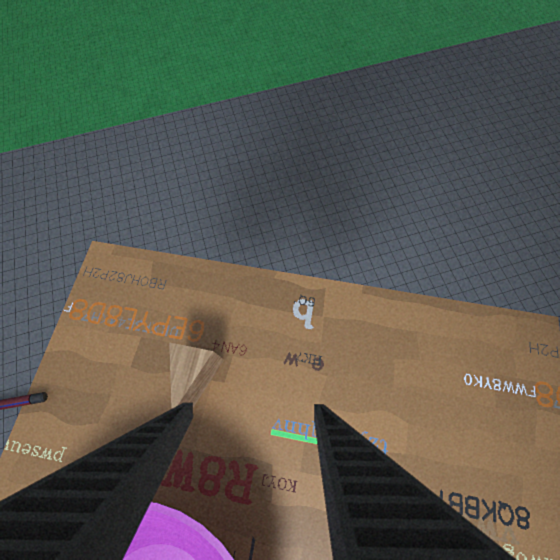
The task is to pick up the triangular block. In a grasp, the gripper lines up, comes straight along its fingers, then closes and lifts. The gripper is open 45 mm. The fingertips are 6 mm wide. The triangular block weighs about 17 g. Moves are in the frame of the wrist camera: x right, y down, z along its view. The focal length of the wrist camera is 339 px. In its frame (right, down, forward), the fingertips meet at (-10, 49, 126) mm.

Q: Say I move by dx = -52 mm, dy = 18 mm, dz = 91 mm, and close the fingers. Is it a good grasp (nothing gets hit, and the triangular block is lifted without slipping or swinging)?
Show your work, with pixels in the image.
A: Open fingertips: (147, 383) and (217, 384)
Their height above the table: 46 mm
Way in: clear.
Between the pads: nothing. They close 3 mm short of it.
Answer: No.

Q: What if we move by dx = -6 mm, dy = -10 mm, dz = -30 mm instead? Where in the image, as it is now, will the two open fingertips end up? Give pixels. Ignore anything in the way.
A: (146, 415) and (303, 417)

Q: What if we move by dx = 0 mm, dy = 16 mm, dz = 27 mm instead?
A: (208, 422) and (307, 424)

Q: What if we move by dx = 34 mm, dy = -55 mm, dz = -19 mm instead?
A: (284, 260) and (427, 260)

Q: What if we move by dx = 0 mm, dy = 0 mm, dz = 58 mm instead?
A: (220, 369) and (303, 370)

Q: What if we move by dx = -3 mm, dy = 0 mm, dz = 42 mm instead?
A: (208, 377) and (298, 378)

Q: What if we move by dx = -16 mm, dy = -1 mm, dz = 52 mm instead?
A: (187, 370) and (272, 371)

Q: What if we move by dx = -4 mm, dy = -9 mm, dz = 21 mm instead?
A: (197, 369) and (300, 370)

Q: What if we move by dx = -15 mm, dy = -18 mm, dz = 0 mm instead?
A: (152, 362) and (273, 363)
